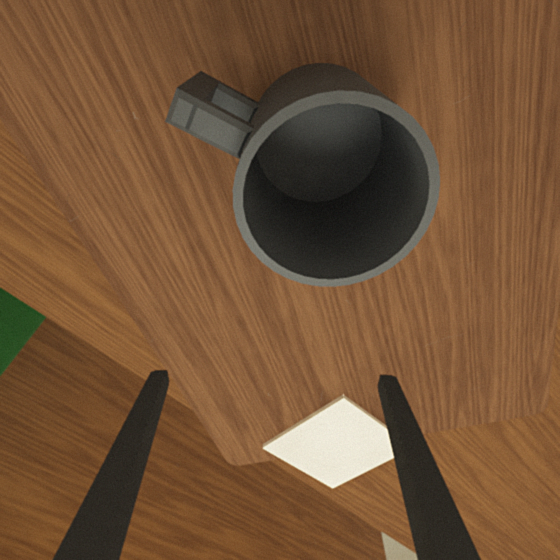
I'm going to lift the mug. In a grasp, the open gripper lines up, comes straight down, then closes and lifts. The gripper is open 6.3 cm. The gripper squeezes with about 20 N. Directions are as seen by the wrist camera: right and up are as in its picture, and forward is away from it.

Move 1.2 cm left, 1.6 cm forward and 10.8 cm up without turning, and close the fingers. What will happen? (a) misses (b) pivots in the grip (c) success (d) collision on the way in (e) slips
a

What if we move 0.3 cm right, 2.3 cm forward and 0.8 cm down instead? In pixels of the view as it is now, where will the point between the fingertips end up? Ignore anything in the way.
(282, 383)

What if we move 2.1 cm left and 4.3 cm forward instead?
(225, 351)

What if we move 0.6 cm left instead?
(255, 378)

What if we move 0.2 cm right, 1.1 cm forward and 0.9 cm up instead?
(279, 343)

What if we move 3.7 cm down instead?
(273, 501)

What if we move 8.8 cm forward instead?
(276, 336)

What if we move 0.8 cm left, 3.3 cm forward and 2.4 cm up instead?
(254, 293)
